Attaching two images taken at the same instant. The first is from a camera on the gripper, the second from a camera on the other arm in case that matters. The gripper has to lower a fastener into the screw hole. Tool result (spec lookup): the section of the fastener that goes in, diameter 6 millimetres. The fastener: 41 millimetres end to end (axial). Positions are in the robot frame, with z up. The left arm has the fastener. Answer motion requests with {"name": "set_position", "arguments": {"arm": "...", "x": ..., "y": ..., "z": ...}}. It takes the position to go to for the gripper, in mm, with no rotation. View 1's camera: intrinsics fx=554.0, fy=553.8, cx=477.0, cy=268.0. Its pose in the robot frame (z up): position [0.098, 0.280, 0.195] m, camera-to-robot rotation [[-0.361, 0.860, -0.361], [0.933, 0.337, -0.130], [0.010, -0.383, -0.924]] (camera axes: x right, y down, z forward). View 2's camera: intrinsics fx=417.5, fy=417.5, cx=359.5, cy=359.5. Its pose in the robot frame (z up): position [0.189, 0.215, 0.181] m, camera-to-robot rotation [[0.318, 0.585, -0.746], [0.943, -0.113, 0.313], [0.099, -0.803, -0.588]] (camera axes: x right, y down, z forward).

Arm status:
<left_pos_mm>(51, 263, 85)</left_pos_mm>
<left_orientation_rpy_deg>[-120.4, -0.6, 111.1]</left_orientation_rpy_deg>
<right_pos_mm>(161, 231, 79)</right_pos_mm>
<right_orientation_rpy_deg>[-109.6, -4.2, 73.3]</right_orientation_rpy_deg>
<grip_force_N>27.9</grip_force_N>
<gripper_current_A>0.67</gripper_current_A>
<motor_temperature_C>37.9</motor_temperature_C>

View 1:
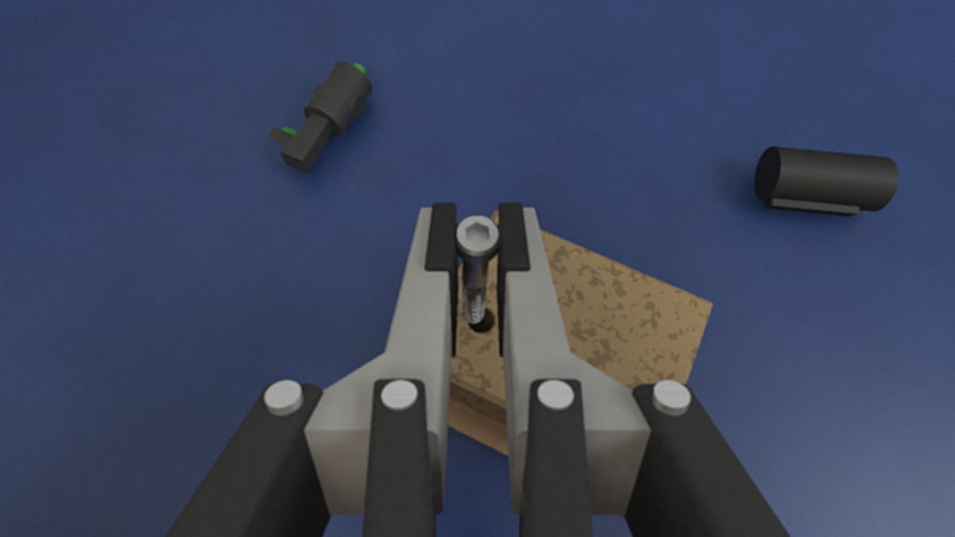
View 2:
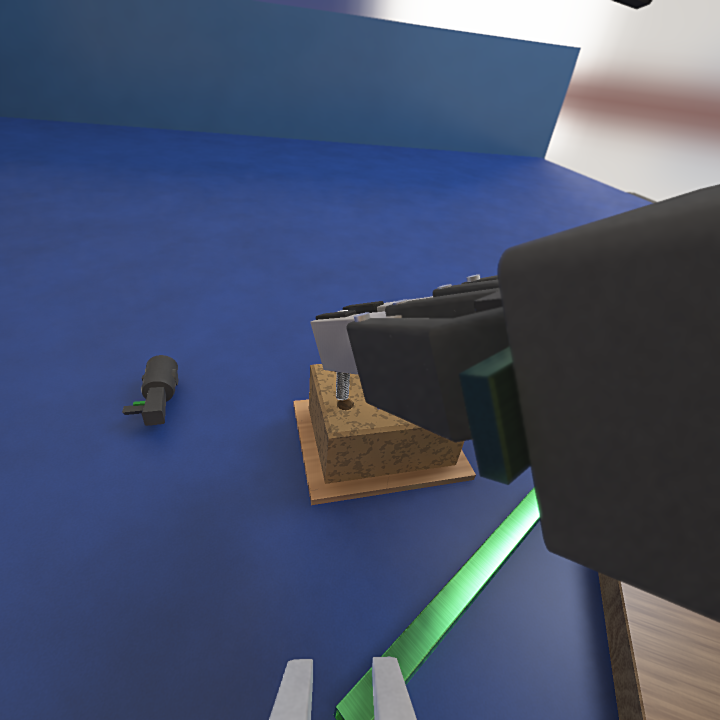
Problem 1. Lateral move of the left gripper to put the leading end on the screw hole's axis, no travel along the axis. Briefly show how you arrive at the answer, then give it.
Now at (51, 263, 85)
Move by (-1, 2, 0)
x: 51 - 1 = 50
y: 263 + 2 = 265
z: 85 + 0 = 85
Final answer: {"name": "set_position", "arguments": {"arm": "left", "x": 50, "y": 265, "z": 85}}
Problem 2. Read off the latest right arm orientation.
[-109.6, -4.2, 73.3]
